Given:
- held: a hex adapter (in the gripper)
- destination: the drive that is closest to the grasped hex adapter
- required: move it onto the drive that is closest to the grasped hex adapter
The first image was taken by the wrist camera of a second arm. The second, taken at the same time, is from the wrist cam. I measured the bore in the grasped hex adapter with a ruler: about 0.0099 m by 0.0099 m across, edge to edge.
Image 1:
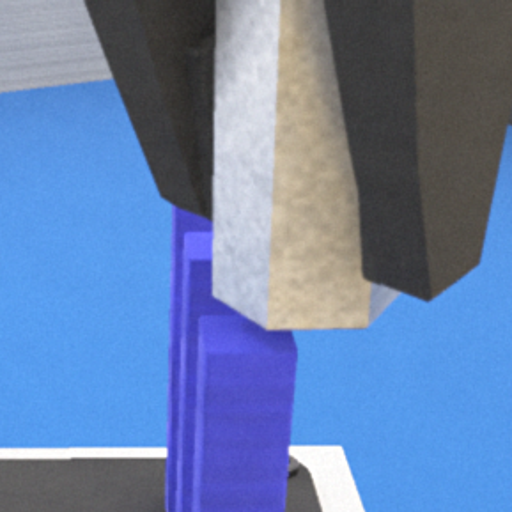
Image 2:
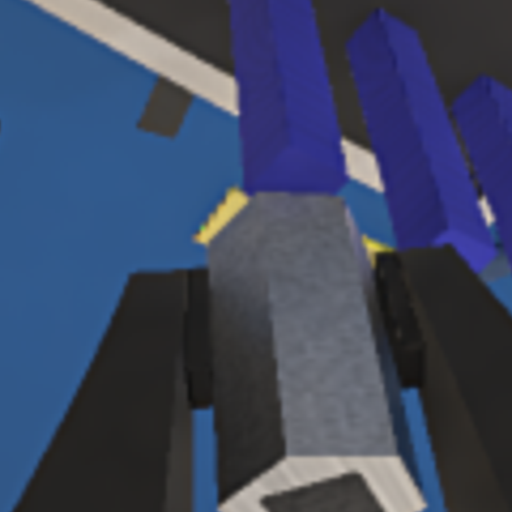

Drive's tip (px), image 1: (247,333)
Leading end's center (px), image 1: (306,295)
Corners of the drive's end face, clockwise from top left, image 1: (199,315), (286,314), (299,352), (206,353)
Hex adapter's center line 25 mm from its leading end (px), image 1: (320,55)
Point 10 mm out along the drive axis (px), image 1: (252,243)
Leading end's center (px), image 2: (288,246)
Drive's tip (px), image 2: (297,186)
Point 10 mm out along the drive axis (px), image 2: (305,243)
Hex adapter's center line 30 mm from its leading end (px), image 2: (315,440)
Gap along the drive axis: 2.8 mm
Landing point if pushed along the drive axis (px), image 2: (286,231)
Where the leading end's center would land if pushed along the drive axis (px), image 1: (304,319)
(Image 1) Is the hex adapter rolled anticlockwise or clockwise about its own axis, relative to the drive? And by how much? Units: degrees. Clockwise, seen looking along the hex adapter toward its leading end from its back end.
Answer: Clockwise, 32°
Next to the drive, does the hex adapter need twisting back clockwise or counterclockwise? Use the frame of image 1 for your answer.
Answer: counterclockwise
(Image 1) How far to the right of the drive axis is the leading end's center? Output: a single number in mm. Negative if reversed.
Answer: +5.9
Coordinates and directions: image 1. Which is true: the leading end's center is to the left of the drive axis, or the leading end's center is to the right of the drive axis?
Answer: Right
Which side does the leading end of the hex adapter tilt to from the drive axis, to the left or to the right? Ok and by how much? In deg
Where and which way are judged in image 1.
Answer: Right, 1°
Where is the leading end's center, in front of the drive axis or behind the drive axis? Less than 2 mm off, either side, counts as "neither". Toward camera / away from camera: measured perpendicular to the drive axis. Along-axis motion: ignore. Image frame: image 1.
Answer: Behind
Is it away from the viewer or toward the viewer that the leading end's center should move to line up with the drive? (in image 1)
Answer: Toward
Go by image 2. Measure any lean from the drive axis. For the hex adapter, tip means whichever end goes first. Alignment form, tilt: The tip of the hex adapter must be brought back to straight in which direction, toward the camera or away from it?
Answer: The tip must be brought back 2° toward the camera.
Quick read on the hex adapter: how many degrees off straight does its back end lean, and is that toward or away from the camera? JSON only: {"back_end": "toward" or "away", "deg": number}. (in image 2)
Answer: {"back_end": "toward", "deg": 2}
